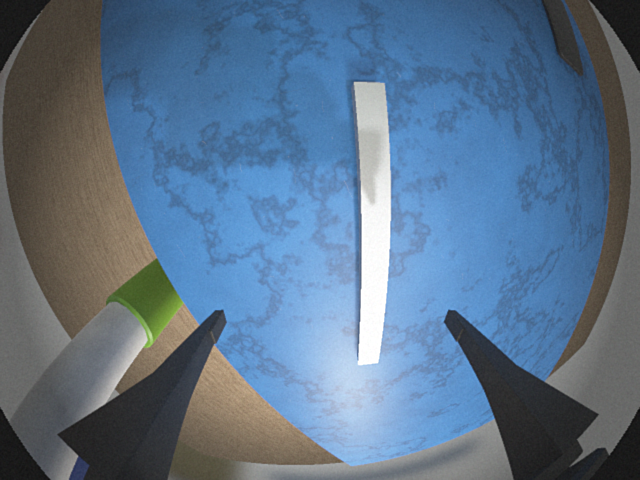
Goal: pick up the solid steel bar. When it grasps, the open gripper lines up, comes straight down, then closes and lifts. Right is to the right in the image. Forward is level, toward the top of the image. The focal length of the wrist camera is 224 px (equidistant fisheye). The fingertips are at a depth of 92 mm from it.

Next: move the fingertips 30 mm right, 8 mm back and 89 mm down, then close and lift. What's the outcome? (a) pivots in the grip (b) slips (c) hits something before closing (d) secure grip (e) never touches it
d
